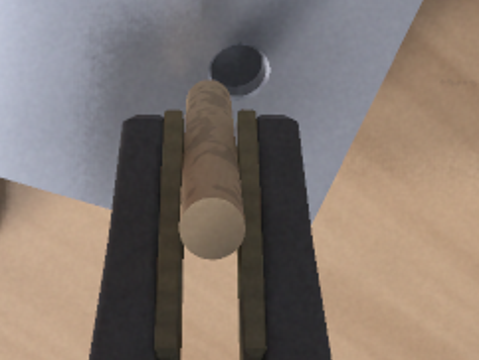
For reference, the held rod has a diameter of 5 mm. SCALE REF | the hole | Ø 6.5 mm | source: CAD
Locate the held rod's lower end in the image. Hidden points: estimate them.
(208, 101)
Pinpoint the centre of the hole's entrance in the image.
(238, 72)
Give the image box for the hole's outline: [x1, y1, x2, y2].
[211, 46, 266, 97]
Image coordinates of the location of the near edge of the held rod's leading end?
(202, 80)
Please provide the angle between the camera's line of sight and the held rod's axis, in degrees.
17
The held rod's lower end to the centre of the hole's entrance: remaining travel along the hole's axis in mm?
3.7 mm
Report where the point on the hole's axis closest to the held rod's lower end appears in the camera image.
(243, 85)
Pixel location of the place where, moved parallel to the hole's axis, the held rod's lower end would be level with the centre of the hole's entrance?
(205, 87)
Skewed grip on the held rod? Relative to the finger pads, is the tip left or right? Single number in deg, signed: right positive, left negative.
-1
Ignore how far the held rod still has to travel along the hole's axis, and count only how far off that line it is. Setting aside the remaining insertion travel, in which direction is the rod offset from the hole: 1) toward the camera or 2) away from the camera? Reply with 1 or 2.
2
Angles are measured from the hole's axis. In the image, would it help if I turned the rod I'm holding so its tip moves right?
No
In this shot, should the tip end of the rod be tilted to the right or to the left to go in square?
It should be tilted to the left.
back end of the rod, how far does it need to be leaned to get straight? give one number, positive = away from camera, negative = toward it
+10°
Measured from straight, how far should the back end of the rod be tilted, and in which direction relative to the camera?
10°, away from the camera
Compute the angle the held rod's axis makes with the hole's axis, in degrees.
11
